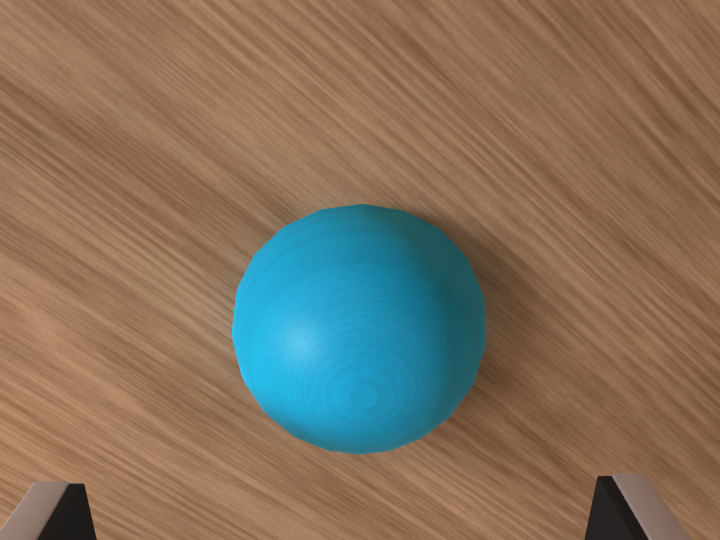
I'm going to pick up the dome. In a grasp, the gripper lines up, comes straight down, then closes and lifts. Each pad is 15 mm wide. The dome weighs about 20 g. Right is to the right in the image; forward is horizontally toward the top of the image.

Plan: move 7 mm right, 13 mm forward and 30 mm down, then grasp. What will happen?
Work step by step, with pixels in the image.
Open fingertips: (177, 343) and (573, 340)
Their height above the table: 7 mm
Way in: clear.
The fingers overlap it by 18 mm from their tips.
Width at the pads: 48 mm
Once gripped, the pads press on it about 20° from head-on.
Weight: about 20 g
Center of mass: (360, 348), 0 mm horizontally from the middle of where it's gripped
The pads can hold that.
Answer: It's held firmly, and lifts cleanly.
